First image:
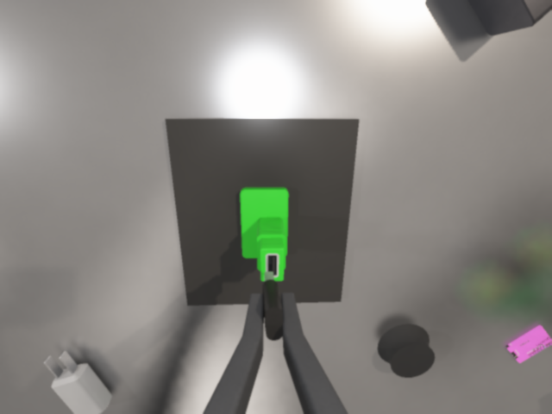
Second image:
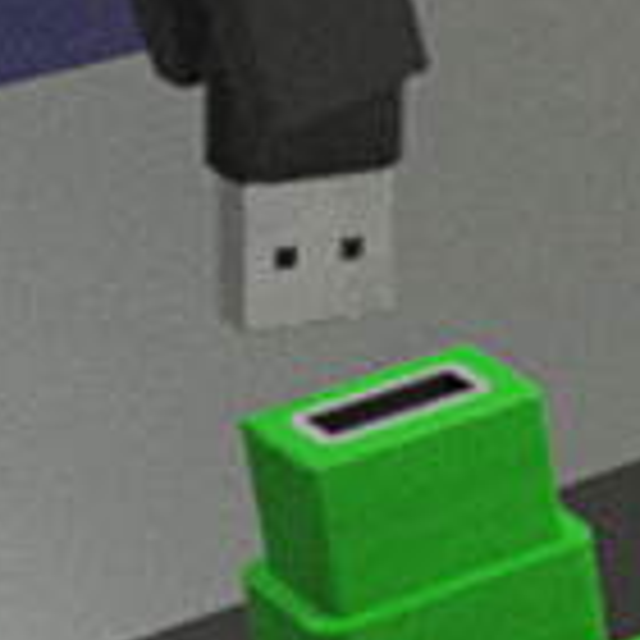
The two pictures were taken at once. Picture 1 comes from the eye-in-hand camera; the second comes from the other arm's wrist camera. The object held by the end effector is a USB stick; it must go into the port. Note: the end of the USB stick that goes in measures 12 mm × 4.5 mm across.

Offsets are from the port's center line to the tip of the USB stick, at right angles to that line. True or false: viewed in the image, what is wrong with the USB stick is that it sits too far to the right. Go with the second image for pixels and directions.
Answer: False

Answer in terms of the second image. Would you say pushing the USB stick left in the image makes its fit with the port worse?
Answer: Yes

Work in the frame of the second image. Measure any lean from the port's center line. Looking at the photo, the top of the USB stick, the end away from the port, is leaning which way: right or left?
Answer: right

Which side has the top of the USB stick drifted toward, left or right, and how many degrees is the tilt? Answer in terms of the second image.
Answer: Right, 10°
